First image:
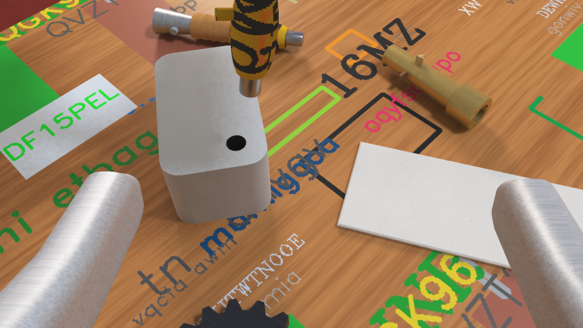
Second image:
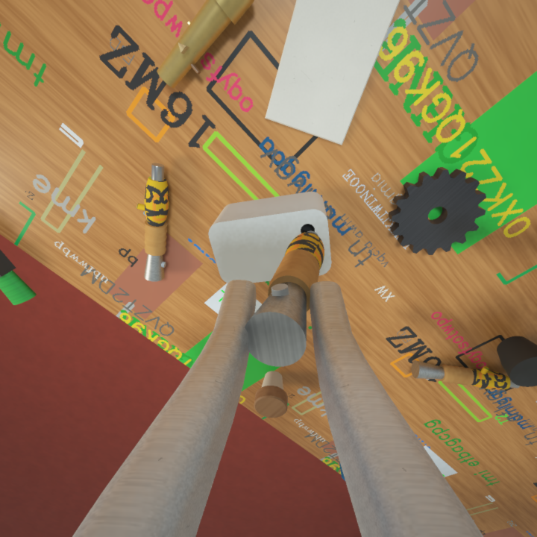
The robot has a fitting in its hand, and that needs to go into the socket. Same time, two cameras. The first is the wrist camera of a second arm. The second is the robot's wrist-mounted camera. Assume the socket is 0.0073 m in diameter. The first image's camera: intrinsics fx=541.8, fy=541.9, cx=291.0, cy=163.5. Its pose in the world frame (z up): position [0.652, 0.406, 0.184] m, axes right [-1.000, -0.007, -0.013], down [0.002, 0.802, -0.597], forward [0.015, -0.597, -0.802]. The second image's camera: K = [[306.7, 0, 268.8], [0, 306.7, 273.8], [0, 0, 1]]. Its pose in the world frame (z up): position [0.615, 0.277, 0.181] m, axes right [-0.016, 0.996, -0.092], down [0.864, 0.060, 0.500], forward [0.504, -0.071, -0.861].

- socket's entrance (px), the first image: (236, 143)
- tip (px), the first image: (250, 91)
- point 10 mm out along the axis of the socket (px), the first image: (233, 124)
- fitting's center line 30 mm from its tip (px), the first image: (256, 6)
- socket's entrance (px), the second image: (307, 230)
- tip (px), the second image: (310, 238)
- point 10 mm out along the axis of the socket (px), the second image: (308, 238)
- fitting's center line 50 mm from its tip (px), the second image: (293, 287)
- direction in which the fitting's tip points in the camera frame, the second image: [0.22, -0.38, 0.90]
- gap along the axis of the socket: 0.0268 m
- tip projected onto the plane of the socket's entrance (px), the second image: (309, 217)
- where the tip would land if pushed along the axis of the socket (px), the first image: (255, 143)
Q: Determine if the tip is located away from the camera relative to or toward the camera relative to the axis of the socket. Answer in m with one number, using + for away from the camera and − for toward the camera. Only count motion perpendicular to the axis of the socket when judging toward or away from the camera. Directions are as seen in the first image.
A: -0.0015
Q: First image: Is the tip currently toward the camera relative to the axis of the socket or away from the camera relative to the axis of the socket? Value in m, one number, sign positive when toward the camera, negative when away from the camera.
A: 0.0015
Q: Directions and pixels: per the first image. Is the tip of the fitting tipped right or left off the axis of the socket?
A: left
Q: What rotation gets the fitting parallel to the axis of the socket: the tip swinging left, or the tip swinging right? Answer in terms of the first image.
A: right
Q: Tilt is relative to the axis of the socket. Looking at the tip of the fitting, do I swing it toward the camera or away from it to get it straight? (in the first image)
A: Away
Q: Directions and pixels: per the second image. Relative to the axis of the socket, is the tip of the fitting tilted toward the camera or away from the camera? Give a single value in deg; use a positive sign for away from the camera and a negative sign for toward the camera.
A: 8
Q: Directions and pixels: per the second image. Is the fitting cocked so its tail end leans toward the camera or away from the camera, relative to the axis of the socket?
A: toward
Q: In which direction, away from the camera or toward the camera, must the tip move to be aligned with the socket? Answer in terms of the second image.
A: away
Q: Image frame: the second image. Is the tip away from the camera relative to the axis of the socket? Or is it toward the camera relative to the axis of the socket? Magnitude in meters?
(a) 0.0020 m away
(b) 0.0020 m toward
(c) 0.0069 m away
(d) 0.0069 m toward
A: d
